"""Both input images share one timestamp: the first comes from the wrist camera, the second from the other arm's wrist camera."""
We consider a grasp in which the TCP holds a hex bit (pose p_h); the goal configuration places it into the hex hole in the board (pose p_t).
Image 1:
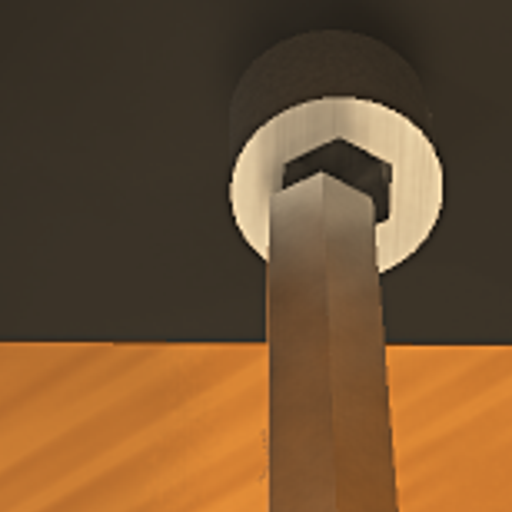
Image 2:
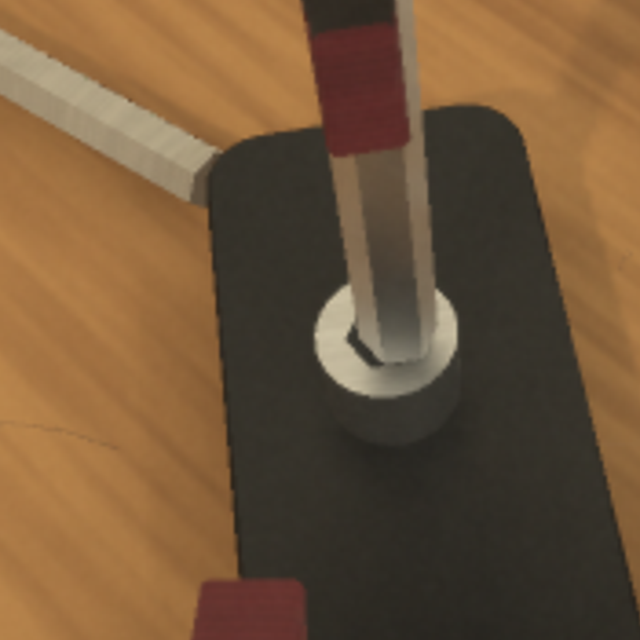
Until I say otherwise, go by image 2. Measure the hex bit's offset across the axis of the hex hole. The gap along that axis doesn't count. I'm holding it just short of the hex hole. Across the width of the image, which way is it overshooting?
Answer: To the right.
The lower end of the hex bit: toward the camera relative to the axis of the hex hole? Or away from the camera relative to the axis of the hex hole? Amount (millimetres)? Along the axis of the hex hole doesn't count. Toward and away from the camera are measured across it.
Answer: toward, 1.4 mm
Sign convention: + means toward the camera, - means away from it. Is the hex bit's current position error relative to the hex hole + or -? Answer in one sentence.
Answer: The error is +.
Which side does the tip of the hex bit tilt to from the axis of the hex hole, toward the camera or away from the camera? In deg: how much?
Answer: away, 1.8°
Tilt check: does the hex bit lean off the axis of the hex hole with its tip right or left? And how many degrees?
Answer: left, 0.4°
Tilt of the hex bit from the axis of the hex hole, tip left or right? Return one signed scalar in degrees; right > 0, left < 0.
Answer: -0.4
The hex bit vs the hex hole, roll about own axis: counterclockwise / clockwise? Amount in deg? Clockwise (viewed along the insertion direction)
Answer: 0.0°
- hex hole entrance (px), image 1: (336, 191)
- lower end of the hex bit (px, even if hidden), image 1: (320, 219)
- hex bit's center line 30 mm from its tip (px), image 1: (328, 437)
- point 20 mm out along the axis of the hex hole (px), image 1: (352, 324)
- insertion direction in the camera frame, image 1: [0.01, -0.43, 0.90]
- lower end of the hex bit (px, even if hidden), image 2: (398, 333)
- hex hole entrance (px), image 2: (386, 333)
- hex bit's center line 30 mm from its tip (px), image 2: (382, 196)
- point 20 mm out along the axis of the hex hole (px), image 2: (373, 243)
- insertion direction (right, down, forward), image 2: [0.06, 0.61, 0.79]
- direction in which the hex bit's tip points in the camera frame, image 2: [0.05, 0.59, 0.81]
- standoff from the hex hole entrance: 2.0 mm
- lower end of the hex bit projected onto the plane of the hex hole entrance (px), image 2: (399, 341)
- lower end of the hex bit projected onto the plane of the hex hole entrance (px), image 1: (318, 206)
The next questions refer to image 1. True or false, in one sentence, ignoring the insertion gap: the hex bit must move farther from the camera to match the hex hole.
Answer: False, it must not move farther from the camera.
